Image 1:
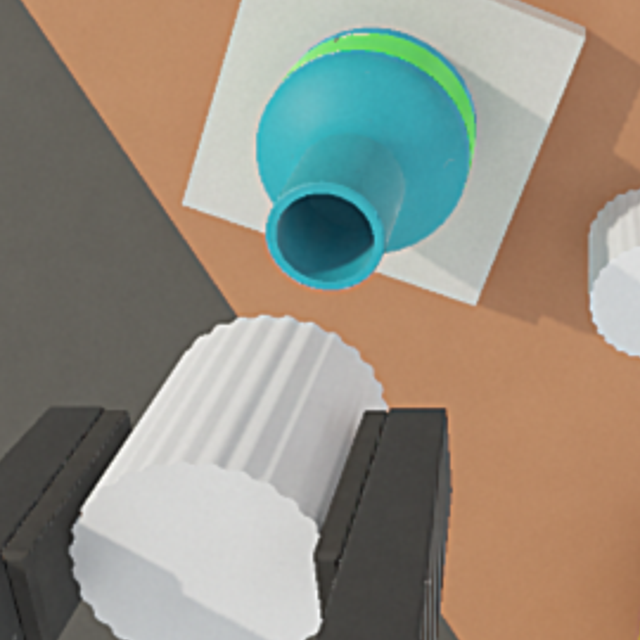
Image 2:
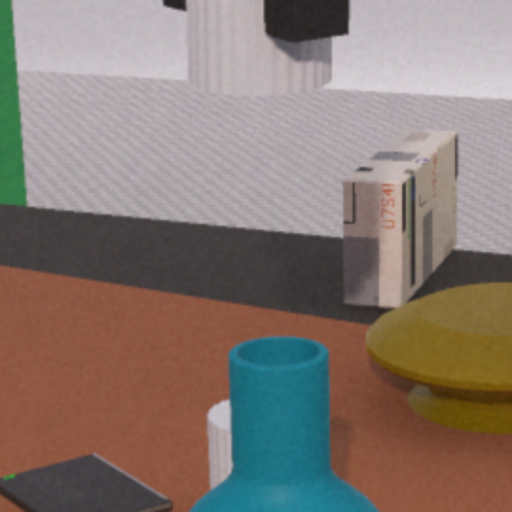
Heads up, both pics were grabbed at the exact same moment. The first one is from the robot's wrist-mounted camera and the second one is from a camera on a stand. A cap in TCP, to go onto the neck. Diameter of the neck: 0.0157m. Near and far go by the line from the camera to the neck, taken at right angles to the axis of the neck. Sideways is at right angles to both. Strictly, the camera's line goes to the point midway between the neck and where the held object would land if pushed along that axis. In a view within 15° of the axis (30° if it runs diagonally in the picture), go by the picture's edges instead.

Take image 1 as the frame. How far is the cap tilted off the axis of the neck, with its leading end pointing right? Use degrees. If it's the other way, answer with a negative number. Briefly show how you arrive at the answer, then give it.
Leading end at (280, 409)
20 mm back along its center line: (218, 538)
If it were straight, that would be at (226, 538)
The difference has a component of 7.1 px left
At about 12.14 px/mm, that's 7.1 / 12.14 = 0.6 mm
Its rear end leans asin(0.6 / 20) = 2° that way, so its leading end points right
So: 2
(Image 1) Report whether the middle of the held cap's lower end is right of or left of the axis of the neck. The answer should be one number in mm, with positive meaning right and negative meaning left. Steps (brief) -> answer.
Leading end at (280, 409), neck at (325, 238)
Gap along the axis ≈ 41.6 mm
Pushed straight on, it lands at (352, 238)
Its miss has a component of 24.6 px right
Scale that way ≈ 7.79 px/mm
Offset = 24.6 / 7.79 = 3.2 mm
So: 3.2
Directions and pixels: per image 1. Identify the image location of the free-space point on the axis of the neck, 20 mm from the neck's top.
(292, 308)
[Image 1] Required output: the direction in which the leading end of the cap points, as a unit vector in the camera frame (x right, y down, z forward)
[0.00, -0.41, 0.91]
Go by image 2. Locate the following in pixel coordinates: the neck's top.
(278, 351)
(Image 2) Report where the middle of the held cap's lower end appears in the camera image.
(259, 80)
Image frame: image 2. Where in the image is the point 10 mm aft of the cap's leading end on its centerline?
(259, 12)
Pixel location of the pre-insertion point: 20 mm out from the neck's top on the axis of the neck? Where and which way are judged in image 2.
(275, 226)
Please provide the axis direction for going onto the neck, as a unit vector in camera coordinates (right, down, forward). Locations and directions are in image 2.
[0.05, 0.93, 0.37]
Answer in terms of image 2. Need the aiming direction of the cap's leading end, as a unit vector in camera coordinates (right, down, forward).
[0.03, 0.92, 0.40]
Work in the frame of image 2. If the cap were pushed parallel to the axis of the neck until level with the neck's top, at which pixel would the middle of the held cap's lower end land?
(266, 345)
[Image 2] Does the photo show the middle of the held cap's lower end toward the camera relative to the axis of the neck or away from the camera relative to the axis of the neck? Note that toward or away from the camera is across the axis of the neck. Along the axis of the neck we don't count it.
away
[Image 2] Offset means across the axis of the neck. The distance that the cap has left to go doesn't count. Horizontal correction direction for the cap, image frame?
right
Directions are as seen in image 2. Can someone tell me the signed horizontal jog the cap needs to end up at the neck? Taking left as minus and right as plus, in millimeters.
+1.8 mm
